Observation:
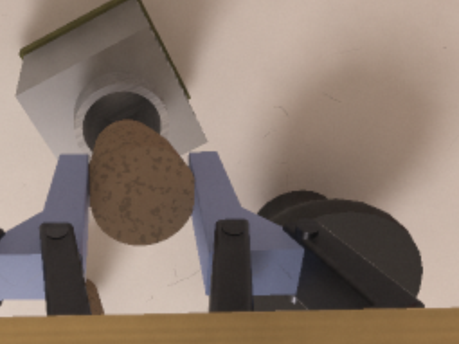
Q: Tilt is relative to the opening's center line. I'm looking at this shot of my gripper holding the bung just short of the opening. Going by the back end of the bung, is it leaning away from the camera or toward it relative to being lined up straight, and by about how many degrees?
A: Toward the camera, 7°
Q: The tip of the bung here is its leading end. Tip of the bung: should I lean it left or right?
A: Right.
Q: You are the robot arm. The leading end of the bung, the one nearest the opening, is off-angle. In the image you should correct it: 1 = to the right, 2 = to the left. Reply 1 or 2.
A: 1
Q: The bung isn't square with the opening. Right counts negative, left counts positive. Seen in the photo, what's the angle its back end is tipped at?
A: -4°
